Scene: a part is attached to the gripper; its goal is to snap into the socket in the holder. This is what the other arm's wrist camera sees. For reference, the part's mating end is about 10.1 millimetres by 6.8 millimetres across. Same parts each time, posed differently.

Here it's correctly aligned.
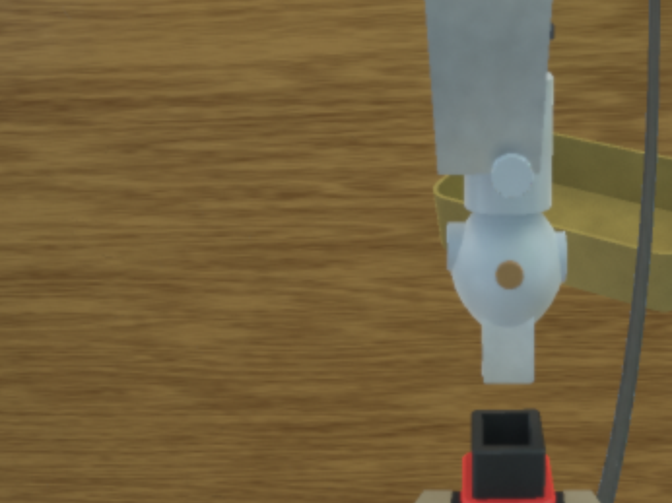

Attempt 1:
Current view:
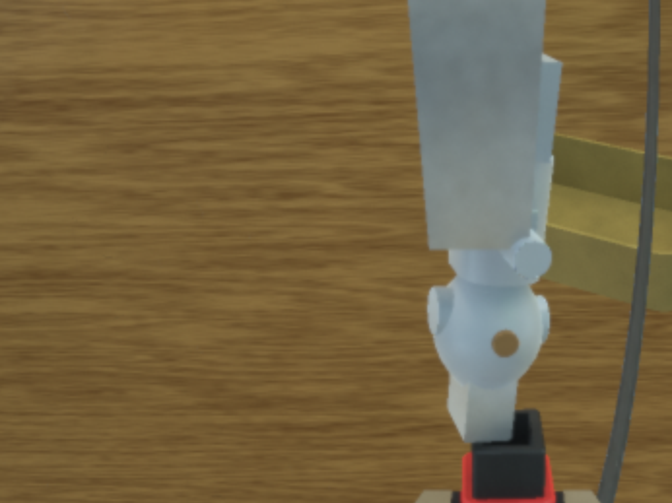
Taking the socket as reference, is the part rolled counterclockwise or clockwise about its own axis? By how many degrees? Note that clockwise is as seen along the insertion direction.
Counterclockwise, 14.3 deg

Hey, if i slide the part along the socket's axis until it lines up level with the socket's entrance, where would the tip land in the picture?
(478,429)

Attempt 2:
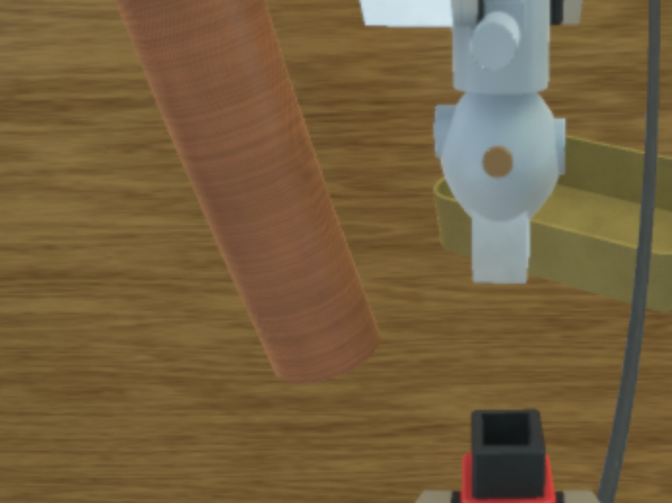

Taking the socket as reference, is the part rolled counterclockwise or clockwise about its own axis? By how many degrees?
Clockwise, 5.1 deg

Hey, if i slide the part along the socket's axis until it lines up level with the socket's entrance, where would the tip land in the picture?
(502,438)

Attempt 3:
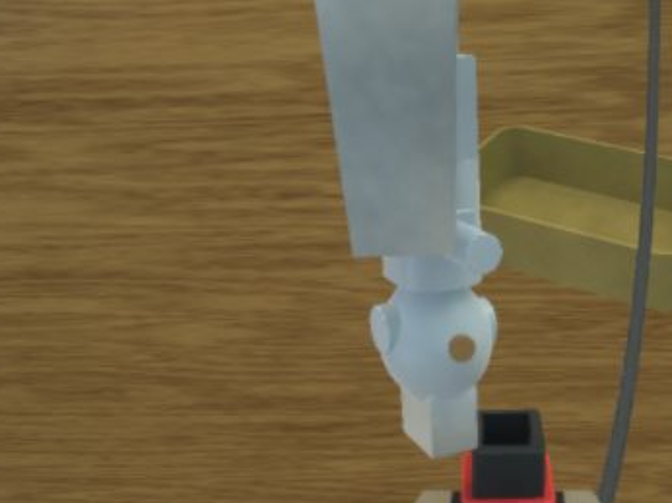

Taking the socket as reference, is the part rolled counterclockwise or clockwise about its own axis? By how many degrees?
Counterclockwise, 26.3 deg

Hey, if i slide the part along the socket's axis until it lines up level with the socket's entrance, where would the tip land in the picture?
(440,442)

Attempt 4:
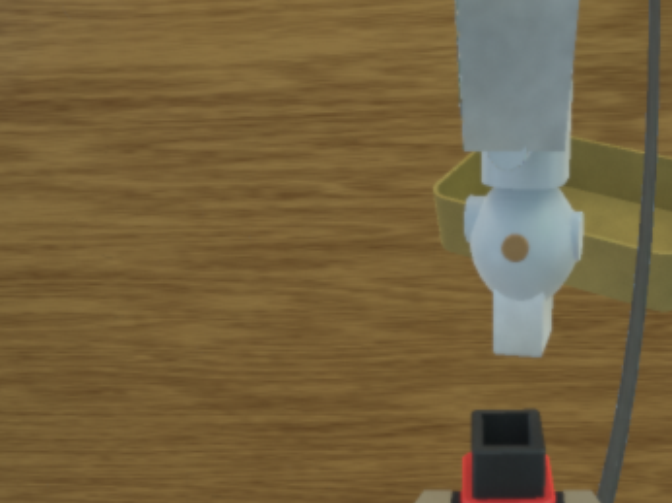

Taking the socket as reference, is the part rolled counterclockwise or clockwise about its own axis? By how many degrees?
Clockwise, 12.1 deg

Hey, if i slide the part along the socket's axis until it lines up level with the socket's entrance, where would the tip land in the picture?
(522,414)

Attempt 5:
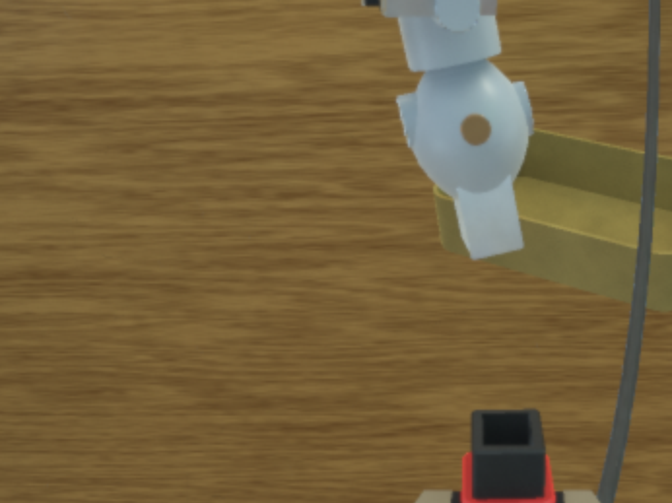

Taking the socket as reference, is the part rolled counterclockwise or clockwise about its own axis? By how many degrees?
Counterclockwise, 7.4 deg

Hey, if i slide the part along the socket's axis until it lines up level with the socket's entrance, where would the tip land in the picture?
(493,430)

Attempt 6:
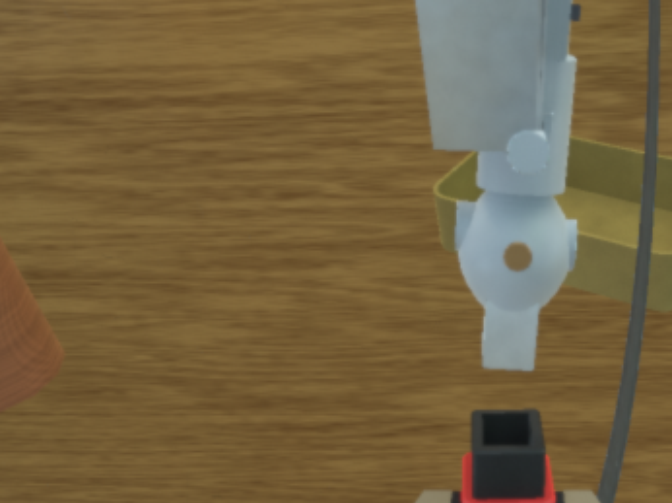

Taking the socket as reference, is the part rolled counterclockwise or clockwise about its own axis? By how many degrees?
Clockwise, 1.1 deg

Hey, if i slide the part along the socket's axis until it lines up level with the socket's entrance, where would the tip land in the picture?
(507,433)

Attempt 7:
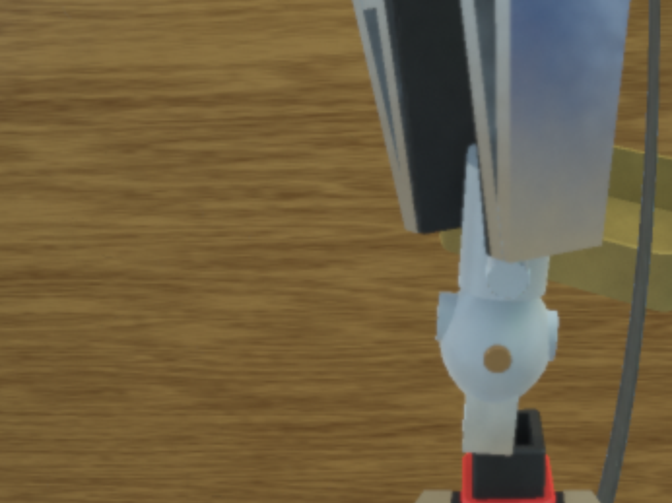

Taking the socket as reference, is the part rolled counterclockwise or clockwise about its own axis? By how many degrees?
Clockwise, 1.2 deg

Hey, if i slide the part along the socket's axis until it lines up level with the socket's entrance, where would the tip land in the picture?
(487,440)
